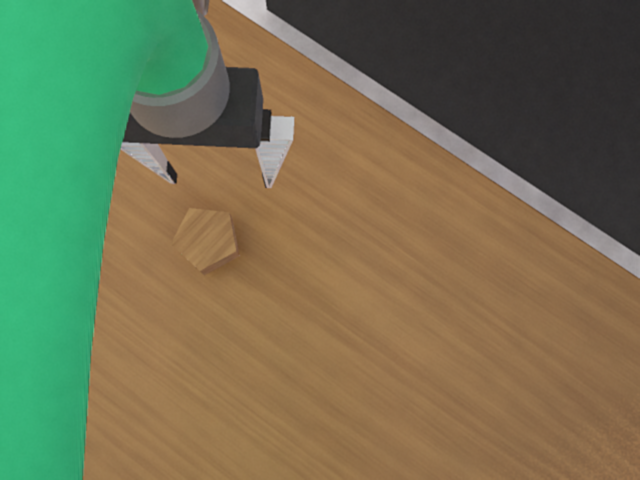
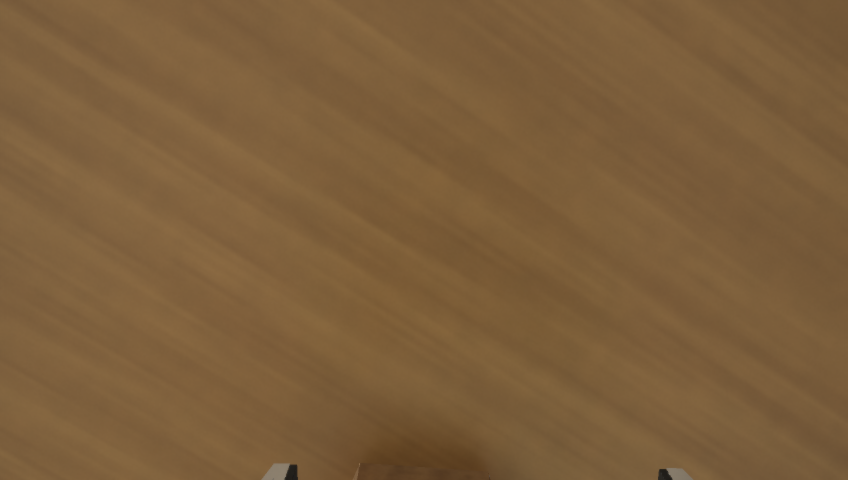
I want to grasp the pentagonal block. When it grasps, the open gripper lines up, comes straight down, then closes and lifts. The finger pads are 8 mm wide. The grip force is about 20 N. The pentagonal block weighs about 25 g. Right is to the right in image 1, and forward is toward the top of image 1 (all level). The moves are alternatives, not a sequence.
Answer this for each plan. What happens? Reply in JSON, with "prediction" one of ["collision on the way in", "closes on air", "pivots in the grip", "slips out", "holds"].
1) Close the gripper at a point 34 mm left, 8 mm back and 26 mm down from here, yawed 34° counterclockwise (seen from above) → {"prediction": "closes on air"}
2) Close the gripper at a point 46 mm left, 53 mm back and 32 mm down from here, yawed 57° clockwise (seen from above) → {"prediction": "closes on air"}
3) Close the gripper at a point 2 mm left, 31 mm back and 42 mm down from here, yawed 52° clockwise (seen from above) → {"prediction": "collision on the way in"}
